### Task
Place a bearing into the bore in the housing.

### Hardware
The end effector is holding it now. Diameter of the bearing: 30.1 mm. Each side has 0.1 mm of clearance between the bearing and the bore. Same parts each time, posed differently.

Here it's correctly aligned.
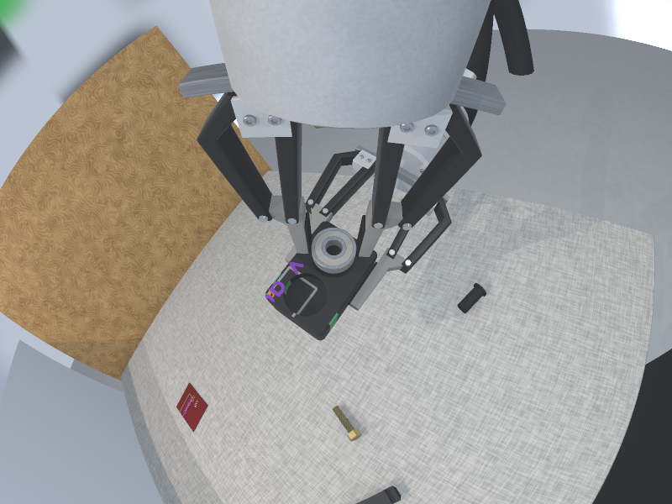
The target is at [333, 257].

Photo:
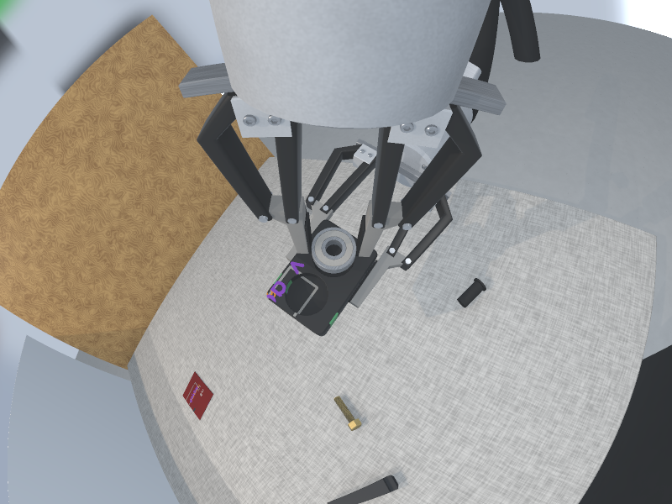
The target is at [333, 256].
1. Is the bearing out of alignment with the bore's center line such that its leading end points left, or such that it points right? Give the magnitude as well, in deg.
0 deg
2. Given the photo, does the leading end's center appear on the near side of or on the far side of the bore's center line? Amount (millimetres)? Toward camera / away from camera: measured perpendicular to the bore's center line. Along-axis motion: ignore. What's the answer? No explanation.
0.1 mm to the far side
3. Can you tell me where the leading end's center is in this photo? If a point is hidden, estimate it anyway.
[333, 252]
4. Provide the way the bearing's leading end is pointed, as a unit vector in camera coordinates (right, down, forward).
[-0.01, 0.32, 0.95]

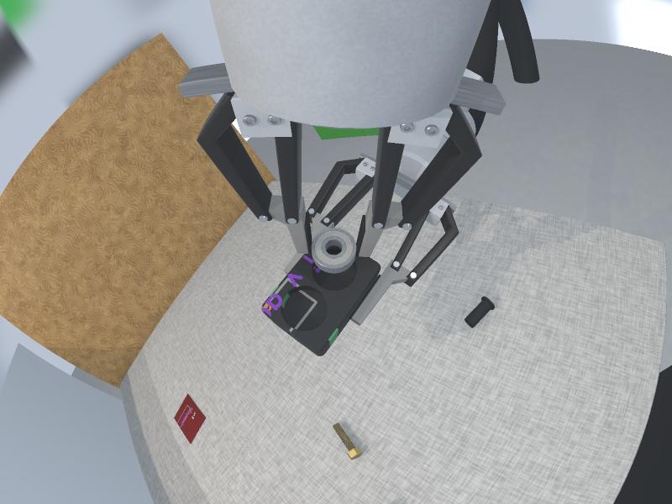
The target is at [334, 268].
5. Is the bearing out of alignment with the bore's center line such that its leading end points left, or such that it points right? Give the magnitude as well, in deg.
1 deg right
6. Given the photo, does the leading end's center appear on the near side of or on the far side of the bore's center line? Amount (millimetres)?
11.2 mm to the far side
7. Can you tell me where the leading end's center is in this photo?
[333, 253]
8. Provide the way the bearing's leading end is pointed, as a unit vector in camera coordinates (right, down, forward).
[0.00, 0.42, 0.91]

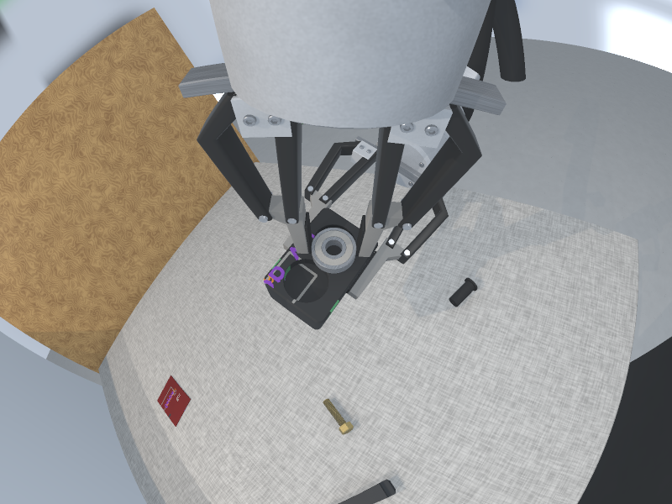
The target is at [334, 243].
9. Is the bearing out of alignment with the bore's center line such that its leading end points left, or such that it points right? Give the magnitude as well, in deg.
6 deg right
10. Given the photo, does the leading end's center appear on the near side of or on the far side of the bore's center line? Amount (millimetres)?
7.6 mm to the near side
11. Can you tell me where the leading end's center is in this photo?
[333, 252]
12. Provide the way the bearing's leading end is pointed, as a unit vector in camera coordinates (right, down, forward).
[-0.01, 0.39, 0.92]

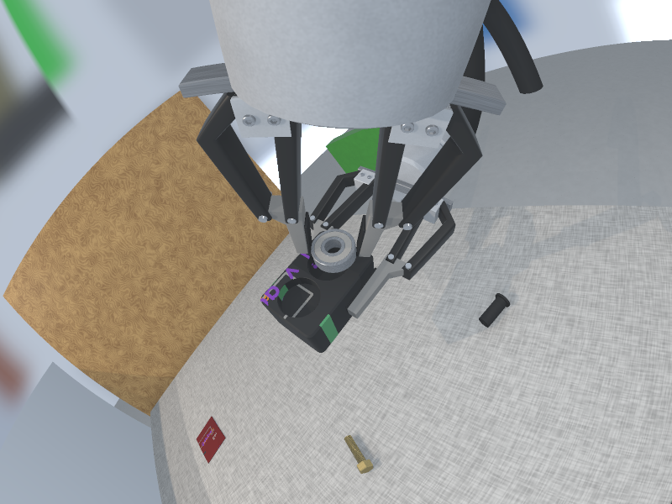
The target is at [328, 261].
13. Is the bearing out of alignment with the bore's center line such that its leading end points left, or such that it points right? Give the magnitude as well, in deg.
0 deg
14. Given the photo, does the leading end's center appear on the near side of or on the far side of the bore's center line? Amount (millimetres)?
1.7 mm to the near side
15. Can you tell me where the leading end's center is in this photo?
[334, 254]
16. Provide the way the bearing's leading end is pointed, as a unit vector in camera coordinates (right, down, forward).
[0.15, 0.57, 0.81]

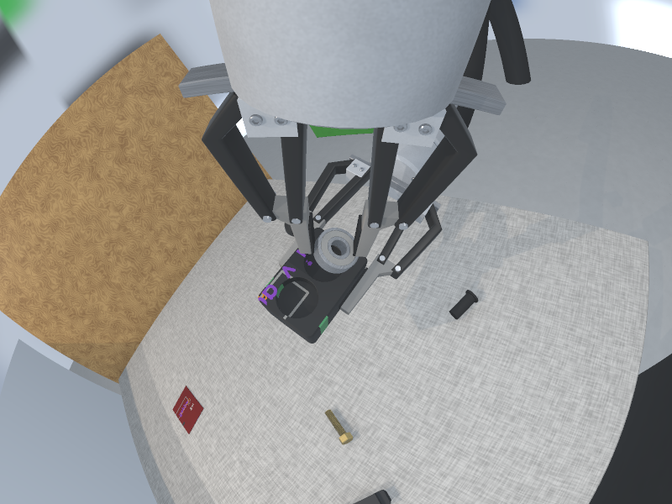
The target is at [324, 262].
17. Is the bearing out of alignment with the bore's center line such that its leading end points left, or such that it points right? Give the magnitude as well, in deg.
21 deg left
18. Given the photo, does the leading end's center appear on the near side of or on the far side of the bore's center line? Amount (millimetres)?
0.3 mm to the far side
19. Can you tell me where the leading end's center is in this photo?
[333, 252]
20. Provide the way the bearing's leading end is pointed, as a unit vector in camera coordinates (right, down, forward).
[-0.39, 0.38, 0.84]

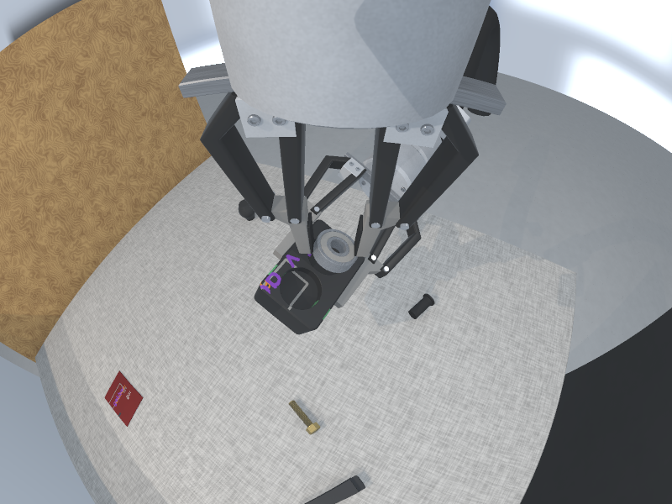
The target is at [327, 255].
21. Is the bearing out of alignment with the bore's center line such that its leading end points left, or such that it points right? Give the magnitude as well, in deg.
2 deg left
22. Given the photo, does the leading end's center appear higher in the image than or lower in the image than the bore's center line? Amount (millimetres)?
5.9 mm lower
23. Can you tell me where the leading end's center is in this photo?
[333, 254]
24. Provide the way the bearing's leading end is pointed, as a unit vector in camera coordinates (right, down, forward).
[-0.39, 0.57, 0.72]

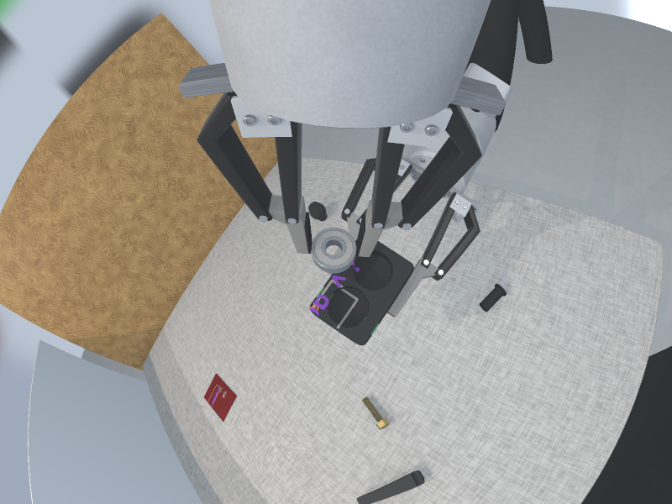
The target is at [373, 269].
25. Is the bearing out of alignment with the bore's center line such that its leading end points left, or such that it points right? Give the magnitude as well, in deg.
2 deg left
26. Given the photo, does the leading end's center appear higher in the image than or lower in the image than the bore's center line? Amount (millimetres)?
7.7 mm higher
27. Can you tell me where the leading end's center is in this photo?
[333, 252]
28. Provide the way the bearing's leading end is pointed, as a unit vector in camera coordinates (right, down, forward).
[-0.03, 0.38, 0.92]
